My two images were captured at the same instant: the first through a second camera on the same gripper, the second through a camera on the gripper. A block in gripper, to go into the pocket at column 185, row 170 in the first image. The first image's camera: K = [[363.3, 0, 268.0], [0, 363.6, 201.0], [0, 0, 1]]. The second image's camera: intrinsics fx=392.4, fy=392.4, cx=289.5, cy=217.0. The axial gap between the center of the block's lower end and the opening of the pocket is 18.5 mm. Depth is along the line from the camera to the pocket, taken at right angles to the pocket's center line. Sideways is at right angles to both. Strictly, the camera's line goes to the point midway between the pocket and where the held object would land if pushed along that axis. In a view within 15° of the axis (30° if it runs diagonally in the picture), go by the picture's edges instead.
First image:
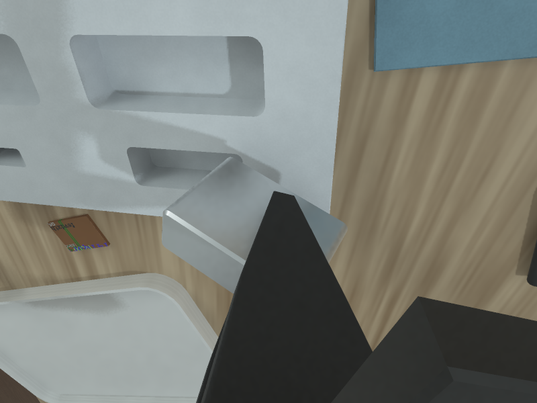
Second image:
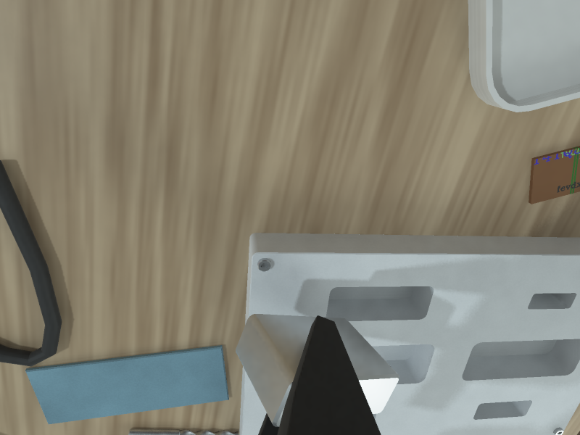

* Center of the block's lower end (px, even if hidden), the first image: [280, 205]
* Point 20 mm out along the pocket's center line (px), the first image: [167, 197]
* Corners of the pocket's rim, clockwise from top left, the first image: [124, 146], [242, 154], [245, 194], [136, 185]
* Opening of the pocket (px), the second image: [380, 304]
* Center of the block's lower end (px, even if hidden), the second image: [294, 333]
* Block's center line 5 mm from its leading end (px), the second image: [299, 341]
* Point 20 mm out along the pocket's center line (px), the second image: [396, 332]
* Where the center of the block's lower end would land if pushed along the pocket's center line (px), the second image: [288, 305]
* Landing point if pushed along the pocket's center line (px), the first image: [288, 178]
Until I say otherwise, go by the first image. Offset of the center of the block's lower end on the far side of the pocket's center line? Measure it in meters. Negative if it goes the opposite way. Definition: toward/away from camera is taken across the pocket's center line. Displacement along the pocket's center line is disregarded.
-0.020
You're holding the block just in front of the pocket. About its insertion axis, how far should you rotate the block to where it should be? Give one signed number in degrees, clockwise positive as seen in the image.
-18°
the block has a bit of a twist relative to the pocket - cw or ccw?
cw
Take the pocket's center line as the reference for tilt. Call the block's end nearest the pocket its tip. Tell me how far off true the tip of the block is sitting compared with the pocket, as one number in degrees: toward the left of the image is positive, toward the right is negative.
-16°
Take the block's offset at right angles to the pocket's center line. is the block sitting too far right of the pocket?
yes
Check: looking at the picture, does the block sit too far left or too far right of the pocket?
Too far right
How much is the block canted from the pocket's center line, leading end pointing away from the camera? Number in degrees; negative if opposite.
-10
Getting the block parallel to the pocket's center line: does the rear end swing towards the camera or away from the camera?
Towards
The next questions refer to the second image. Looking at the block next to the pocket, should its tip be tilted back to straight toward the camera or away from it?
Its tip should be tilted back away from the camera.
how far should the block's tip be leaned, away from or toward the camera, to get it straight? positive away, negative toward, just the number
+7°
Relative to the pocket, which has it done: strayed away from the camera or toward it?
toward
